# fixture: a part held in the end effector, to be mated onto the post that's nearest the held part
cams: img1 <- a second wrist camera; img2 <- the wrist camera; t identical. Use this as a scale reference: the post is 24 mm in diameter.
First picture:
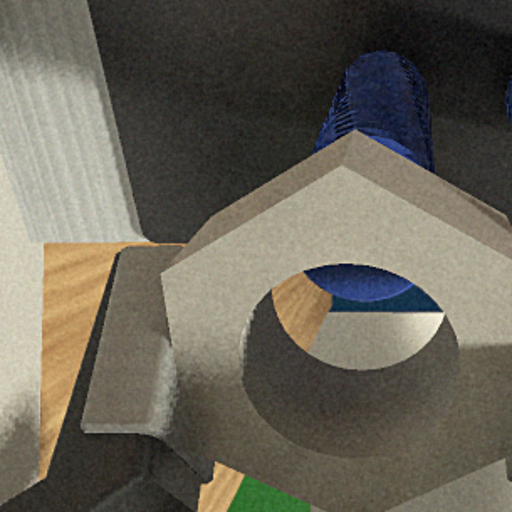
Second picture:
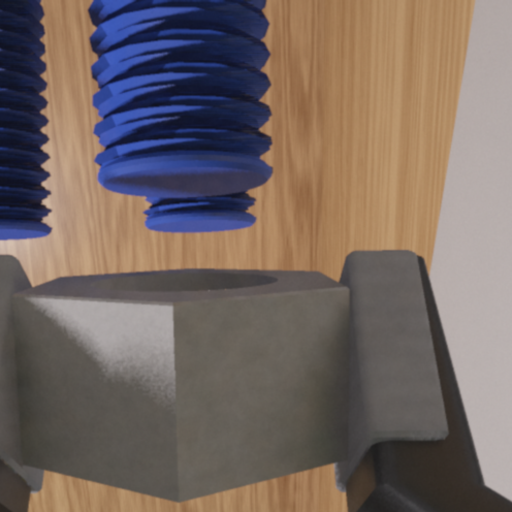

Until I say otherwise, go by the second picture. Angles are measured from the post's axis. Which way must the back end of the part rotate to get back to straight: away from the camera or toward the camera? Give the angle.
Toward the camera, 7°
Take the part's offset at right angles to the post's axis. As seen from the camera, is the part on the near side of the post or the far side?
near
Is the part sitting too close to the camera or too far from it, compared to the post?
Too close
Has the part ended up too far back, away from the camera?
No
